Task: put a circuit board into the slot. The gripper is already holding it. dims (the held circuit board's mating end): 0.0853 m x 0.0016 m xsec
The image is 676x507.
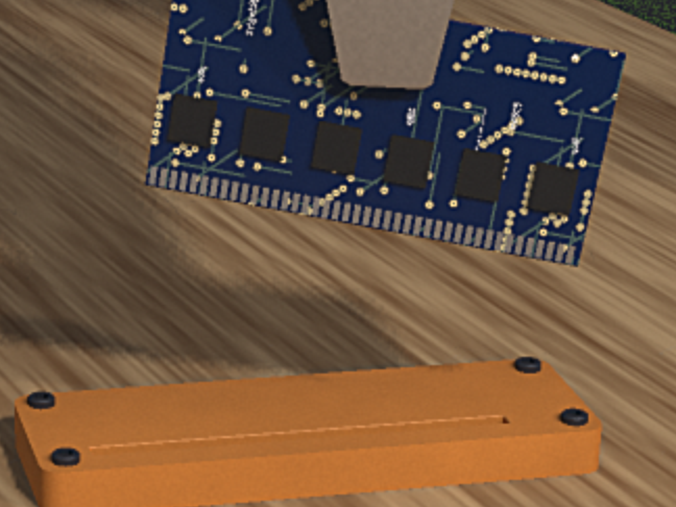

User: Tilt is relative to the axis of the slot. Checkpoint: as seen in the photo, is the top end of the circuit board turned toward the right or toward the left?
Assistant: right
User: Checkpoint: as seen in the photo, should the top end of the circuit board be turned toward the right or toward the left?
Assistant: left
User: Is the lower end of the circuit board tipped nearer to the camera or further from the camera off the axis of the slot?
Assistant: Nearer
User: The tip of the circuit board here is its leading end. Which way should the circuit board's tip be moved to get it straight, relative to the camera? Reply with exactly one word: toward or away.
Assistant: away
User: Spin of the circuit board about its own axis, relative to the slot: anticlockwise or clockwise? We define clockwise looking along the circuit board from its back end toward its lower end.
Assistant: Clockwise
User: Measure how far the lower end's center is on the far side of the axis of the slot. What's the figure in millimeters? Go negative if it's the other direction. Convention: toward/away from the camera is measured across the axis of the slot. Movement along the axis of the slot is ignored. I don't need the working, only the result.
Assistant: -4.7
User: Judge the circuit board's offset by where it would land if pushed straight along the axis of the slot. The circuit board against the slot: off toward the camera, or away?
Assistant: toward the camera
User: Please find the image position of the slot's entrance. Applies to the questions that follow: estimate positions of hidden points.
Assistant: (303, 434)
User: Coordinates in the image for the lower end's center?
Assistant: (361, 225)
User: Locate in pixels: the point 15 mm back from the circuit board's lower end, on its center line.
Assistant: (375, 150)
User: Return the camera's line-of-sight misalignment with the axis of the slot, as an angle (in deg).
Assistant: 66
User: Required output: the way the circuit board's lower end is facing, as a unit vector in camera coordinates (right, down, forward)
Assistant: [-0.17, 0.88, 0.44]
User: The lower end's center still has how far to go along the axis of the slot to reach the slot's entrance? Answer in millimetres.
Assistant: 46.6 mm
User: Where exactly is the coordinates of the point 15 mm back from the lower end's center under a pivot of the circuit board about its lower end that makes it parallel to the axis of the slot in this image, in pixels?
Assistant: (364, 149)
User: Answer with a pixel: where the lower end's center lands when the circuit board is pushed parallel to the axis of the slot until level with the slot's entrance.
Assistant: (352, 445)
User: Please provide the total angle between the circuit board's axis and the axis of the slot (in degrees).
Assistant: 8
